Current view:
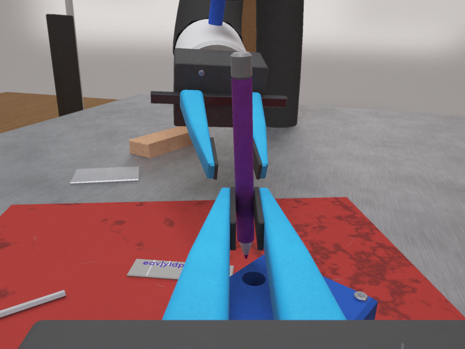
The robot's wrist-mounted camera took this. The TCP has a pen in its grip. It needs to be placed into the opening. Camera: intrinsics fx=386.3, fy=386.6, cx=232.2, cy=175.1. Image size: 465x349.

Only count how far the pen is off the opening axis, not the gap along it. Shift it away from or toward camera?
Toward

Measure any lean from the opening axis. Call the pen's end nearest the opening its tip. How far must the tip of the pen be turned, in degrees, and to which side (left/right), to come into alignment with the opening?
3 degrees, left

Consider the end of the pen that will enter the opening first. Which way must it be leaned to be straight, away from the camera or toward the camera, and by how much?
Toward the camera, 5°

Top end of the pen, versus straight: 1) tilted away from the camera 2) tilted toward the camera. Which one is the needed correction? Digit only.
1

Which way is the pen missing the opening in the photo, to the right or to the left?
It's missing it to the left.

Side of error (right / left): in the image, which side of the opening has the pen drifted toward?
Left

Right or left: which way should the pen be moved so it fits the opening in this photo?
right
